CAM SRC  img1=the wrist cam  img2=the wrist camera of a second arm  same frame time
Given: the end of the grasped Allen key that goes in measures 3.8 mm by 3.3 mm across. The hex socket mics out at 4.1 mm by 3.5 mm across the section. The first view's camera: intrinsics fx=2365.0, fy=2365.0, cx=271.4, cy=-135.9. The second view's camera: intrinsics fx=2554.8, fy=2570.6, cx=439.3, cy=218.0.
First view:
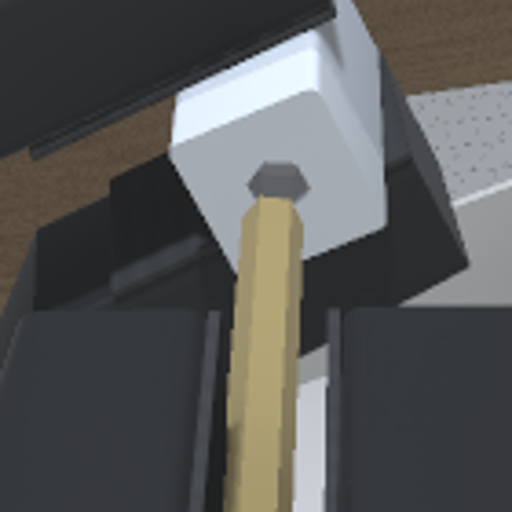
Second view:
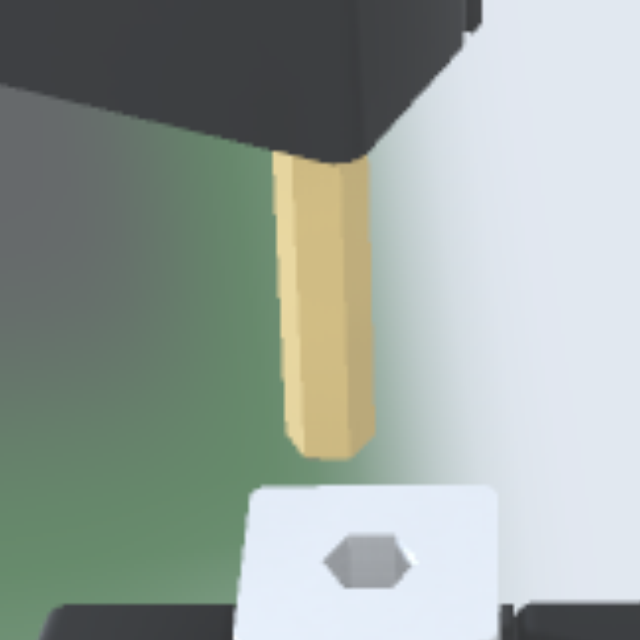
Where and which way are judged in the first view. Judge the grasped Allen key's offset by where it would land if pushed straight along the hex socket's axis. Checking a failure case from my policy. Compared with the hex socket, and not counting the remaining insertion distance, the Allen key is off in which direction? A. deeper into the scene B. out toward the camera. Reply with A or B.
B

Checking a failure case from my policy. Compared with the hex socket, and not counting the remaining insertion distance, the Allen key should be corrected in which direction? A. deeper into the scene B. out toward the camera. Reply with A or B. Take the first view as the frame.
A

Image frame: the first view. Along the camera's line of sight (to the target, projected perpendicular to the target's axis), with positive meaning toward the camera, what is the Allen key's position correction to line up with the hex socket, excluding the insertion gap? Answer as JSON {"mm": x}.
{"mm": -1.5}
